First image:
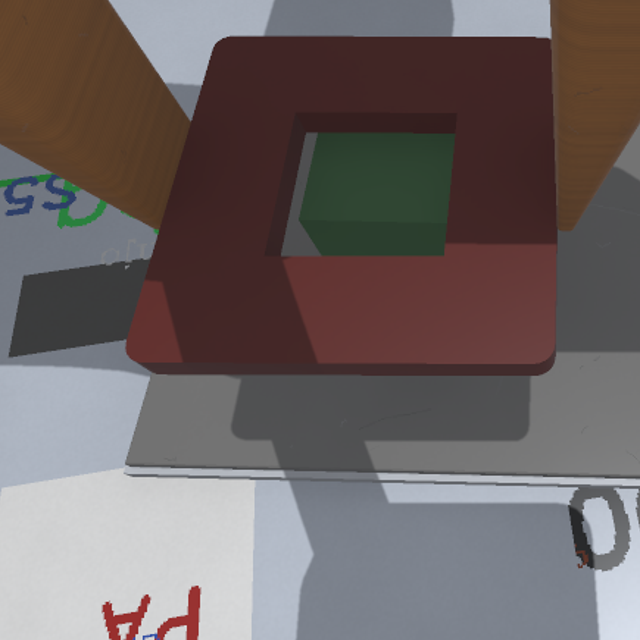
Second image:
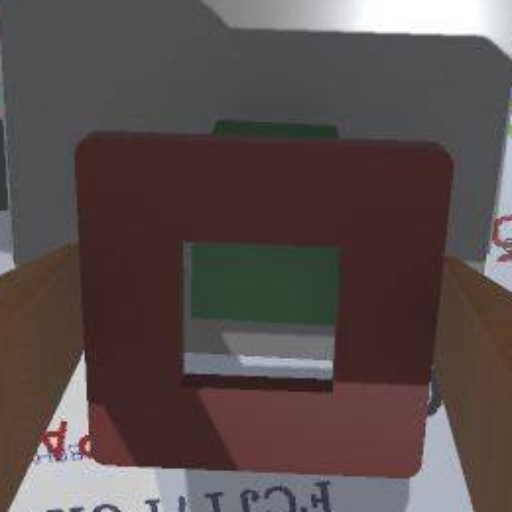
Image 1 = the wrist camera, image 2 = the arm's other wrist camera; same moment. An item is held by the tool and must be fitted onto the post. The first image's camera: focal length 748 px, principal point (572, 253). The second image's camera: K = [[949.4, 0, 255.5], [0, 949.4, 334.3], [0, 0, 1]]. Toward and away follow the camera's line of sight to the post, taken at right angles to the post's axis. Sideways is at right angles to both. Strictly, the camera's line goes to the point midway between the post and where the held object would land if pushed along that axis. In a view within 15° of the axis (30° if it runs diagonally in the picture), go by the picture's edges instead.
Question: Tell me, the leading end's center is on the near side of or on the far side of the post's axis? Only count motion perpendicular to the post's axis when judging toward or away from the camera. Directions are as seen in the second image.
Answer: Far side
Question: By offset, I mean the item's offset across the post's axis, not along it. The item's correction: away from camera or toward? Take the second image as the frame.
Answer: Toward the camera.
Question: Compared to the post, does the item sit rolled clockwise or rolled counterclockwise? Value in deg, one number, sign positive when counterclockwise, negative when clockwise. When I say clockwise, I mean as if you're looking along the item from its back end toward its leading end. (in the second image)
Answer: +1
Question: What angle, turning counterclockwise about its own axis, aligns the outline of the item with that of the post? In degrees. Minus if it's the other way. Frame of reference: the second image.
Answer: -1
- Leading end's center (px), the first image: (374, 199)
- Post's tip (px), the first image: (387, 156)
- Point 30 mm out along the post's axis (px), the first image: (333, 11)
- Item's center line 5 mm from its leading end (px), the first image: (365, 180)
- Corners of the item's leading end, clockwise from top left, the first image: (229, 57), (560, 59), (555, 376), (140, 375)
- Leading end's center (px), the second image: (259, 307)
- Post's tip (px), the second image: (266, 253)
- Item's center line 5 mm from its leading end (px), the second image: (258, 319)
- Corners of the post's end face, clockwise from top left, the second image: (193, 175), (347, 184), (335, 326), (190, 318)
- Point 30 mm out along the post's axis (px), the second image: (258, 328)
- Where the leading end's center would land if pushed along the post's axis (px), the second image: (260, 304)
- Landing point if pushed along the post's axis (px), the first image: (376, 204)
